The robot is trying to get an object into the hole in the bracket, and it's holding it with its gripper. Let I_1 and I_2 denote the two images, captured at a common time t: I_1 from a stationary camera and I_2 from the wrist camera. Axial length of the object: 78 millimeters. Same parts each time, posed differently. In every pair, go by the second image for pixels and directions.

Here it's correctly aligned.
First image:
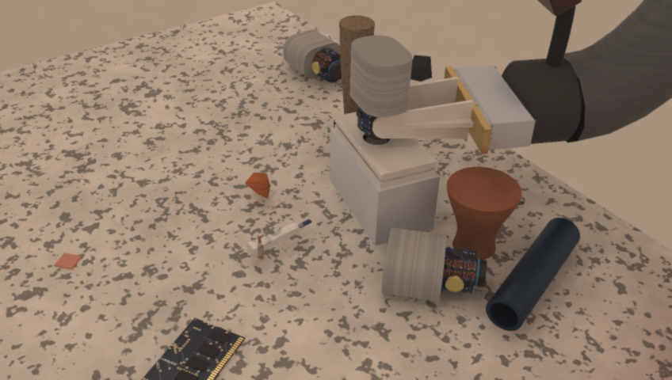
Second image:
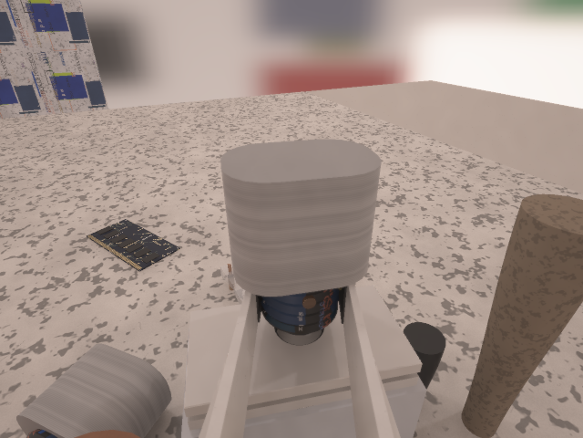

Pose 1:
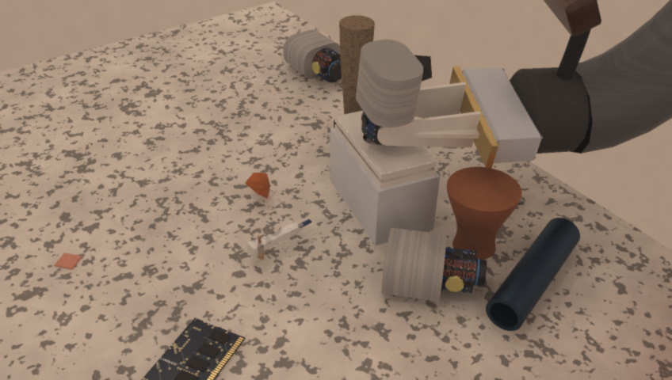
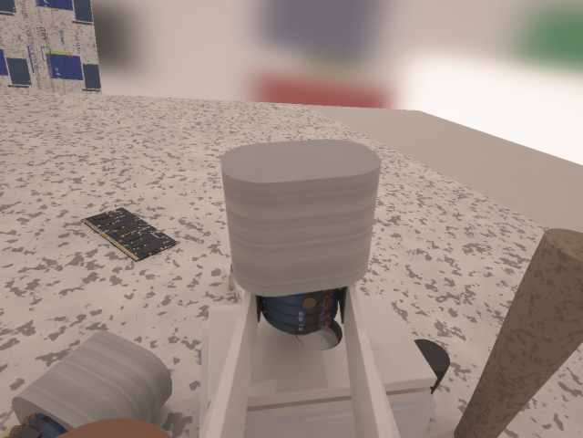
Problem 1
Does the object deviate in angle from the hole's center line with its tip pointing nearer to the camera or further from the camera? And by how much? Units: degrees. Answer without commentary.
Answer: Further, 3 degrees
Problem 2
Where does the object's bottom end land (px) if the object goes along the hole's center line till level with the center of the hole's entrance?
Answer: [297, 329]
